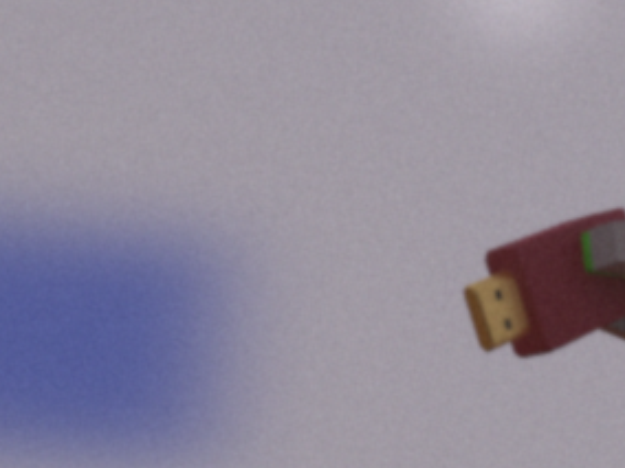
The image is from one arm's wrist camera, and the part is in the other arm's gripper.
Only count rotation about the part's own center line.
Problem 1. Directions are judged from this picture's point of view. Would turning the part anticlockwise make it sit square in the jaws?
Yes
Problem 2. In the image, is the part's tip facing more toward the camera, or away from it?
Toward
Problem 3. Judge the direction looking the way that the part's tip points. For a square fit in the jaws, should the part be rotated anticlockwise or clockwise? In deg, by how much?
Clockwise, 4°
